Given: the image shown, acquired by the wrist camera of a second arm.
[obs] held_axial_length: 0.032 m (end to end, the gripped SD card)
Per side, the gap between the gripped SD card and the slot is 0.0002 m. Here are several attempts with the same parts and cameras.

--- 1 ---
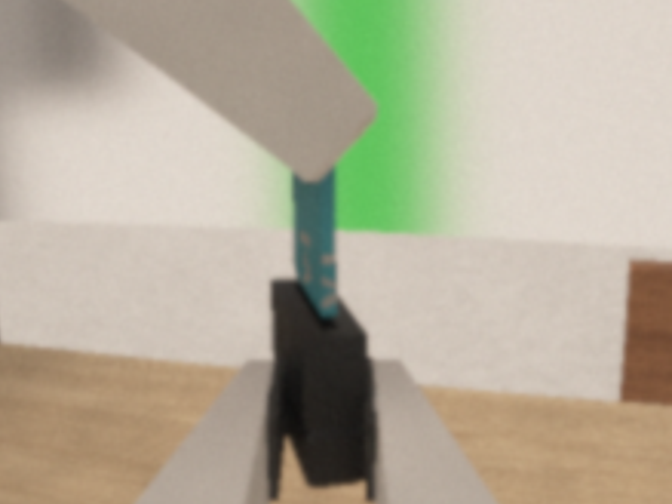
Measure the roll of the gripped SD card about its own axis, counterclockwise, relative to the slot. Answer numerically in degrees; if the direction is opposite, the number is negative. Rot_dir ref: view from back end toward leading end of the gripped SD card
0
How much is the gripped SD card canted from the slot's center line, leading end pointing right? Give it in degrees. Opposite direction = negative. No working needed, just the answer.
0
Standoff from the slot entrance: 2 mm

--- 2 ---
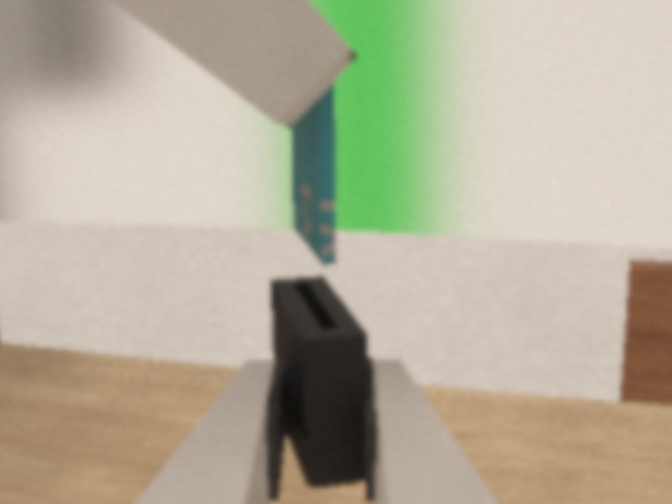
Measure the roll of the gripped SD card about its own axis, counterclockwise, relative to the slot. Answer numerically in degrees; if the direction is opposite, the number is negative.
0
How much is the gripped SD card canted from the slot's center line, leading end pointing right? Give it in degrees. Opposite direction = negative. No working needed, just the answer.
0
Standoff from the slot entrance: 9 mm

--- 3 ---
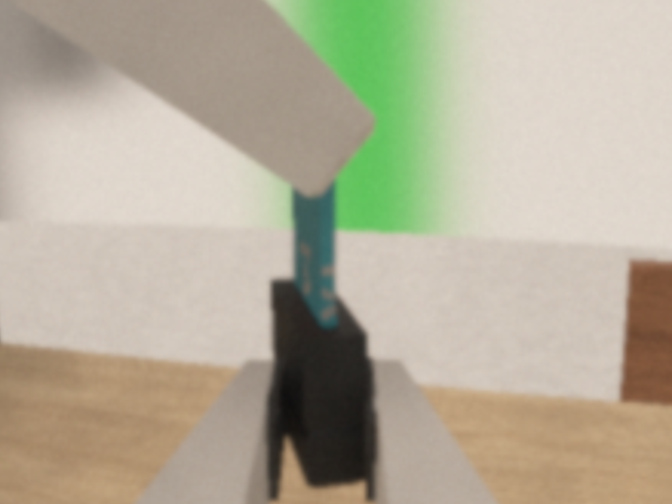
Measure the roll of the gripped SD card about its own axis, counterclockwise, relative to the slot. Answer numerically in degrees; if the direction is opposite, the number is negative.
0
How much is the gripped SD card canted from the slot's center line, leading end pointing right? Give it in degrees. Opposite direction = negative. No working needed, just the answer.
0
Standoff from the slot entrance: 0 mm
